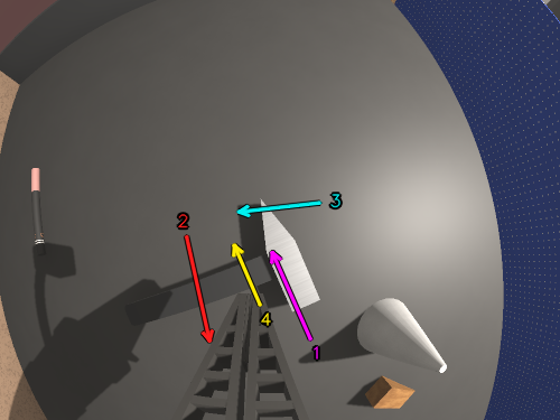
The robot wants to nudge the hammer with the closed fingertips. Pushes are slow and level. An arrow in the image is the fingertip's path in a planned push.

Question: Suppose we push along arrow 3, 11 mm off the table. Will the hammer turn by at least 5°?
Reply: Yes.
